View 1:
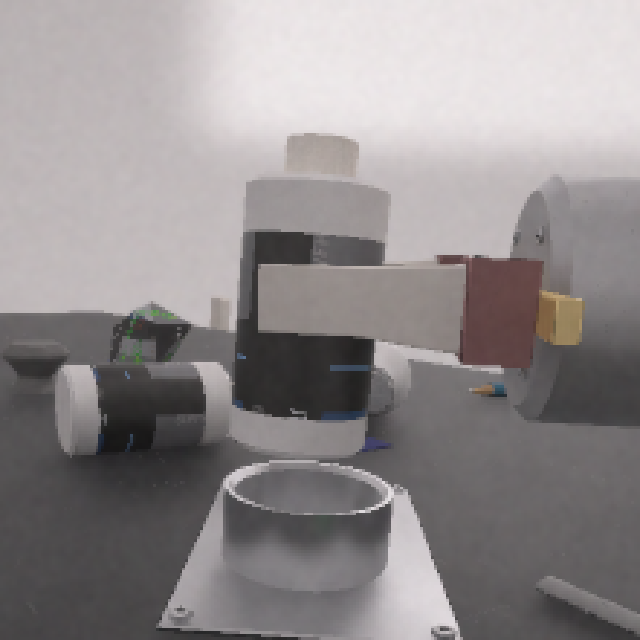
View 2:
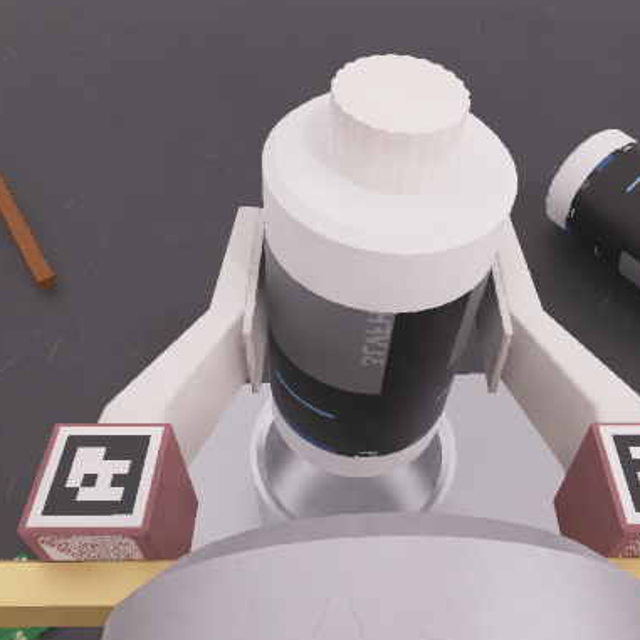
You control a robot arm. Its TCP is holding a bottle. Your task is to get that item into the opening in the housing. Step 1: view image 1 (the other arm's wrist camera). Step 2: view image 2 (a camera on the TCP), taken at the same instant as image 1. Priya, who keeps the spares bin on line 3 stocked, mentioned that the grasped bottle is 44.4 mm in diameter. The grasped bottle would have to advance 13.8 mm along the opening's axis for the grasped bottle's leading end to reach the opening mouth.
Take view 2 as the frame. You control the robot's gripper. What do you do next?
Tilt the bottle's tail end 2 degrees to the left, pivoting on its bottom. Shift the bottle 5.0 mm nearer to the camera. Then guide it straight in.
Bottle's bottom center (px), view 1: (296, 443)
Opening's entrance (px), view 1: (308, 485)
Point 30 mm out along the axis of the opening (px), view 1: (314, 396)
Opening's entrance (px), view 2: (353, 444)
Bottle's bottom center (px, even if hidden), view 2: (356, 400)
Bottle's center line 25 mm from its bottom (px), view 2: (364, 345)
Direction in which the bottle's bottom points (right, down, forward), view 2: [-0.09, 0.66, 0.74]
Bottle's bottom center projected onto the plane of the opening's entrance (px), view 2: (354, 428)
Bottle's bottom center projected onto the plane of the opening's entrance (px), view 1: (293, 483)
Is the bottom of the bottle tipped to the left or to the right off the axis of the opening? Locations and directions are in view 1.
Left
